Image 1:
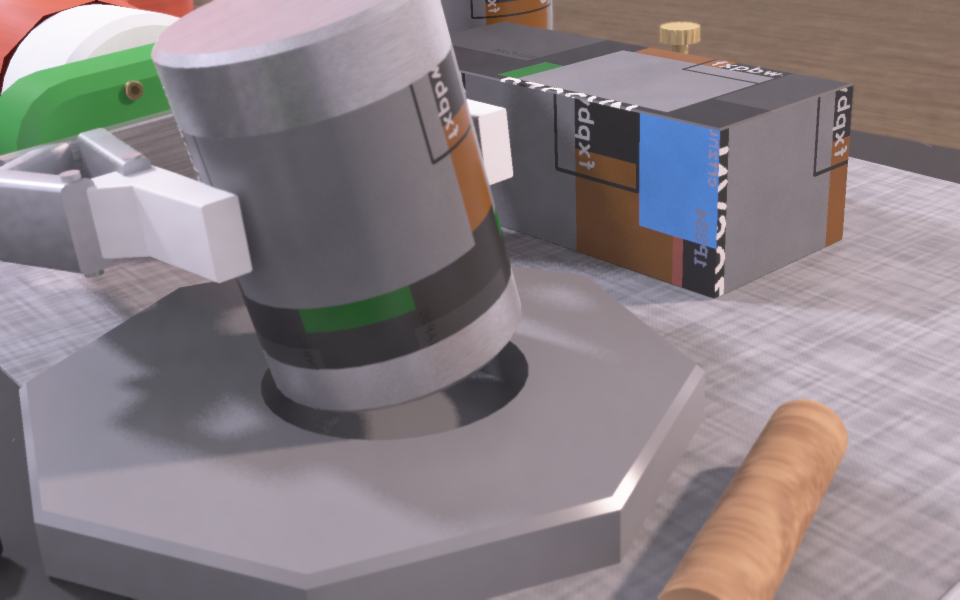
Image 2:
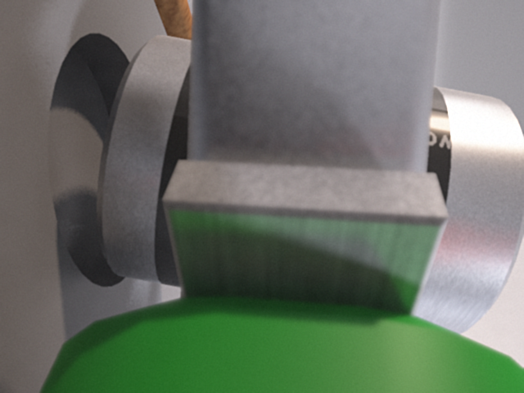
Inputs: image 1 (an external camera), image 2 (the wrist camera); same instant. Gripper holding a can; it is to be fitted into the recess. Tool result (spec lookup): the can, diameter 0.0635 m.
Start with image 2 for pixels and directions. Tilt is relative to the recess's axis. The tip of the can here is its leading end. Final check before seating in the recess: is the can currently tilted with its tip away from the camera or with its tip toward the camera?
It is tilted with its tip 4° toward the camera.
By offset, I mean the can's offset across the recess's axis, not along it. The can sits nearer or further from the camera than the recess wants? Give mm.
Nearer, 1 mm.
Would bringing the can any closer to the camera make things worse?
Yes
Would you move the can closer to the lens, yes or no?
No
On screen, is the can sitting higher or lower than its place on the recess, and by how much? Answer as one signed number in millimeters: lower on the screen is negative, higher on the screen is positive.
+1 mm
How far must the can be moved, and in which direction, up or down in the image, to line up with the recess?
1 mm down
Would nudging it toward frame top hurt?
Yes
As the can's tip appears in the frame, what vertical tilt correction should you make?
Tip tilted down
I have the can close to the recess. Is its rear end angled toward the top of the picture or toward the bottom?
Bottom
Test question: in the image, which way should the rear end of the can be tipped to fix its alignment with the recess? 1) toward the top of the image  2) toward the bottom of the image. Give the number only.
1
